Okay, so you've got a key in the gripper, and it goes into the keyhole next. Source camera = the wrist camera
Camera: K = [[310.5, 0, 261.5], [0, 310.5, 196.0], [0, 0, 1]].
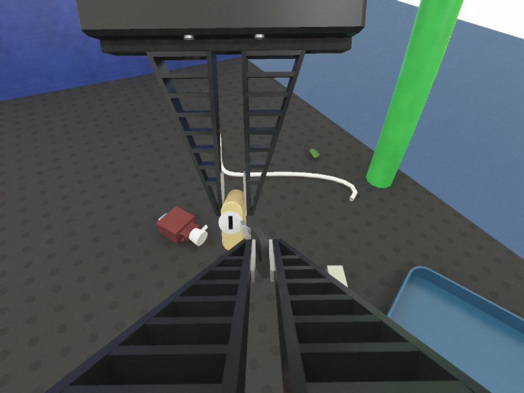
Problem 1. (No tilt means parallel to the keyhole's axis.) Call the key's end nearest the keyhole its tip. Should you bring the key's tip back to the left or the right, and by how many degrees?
The right, 14°
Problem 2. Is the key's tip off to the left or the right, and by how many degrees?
The left, 14°
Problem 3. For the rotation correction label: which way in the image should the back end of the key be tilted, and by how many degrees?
Left, 14°
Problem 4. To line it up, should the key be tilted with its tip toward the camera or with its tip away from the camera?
Tilt it 4° with its tip toward the camera.
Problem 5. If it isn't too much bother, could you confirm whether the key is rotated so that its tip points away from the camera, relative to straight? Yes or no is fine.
Yes
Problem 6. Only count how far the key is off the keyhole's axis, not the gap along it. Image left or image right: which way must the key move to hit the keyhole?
Image left
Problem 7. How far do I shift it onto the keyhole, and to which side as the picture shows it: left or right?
6.2 mm to the left
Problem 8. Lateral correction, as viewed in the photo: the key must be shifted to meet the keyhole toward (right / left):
Left
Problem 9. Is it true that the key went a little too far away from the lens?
No
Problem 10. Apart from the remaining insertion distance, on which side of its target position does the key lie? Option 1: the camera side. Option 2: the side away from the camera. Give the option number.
1
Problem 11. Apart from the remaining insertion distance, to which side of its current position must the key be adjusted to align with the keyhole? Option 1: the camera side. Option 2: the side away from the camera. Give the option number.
2
